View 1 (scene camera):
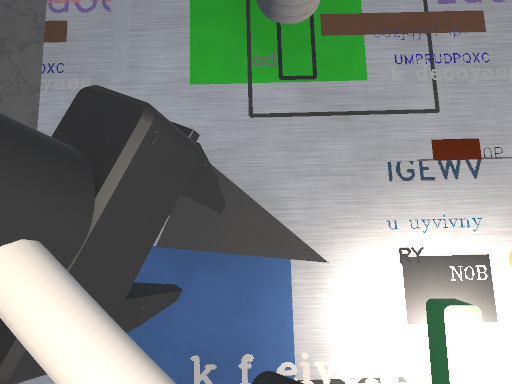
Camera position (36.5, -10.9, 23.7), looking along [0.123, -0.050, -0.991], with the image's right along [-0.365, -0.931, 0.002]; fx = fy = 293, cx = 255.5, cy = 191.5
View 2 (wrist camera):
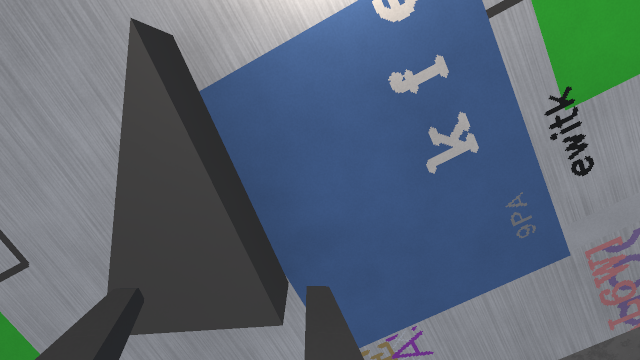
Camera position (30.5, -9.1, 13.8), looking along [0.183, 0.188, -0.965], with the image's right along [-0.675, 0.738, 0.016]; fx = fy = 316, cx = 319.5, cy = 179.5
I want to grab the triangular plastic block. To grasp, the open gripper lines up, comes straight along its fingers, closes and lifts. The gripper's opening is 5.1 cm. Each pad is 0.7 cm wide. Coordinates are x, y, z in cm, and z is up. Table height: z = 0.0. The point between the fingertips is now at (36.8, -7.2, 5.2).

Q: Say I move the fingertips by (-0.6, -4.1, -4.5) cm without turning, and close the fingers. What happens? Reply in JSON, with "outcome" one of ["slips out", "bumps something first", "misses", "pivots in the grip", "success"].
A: {"outcome": "success"}

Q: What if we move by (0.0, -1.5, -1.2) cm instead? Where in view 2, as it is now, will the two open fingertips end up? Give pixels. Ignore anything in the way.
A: (122, 244) and (273, 243)

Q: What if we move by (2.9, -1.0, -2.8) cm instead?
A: (115, 283) and (241, 281)
